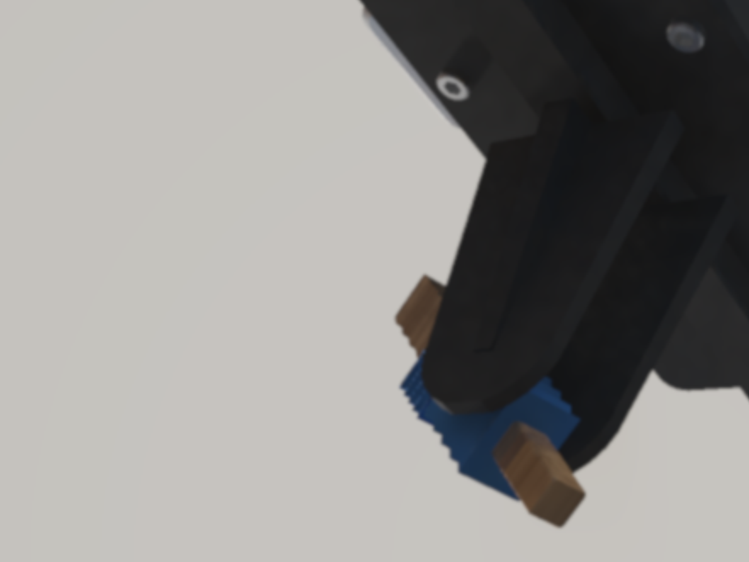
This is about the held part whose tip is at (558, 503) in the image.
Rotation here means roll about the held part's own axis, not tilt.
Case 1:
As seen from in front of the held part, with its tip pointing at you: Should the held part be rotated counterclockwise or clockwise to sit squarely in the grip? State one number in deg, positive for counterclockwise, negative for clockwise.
-17
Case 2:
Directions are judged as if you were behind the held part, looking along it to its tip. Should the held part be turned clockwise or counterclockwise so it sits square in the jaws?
counterclockwise
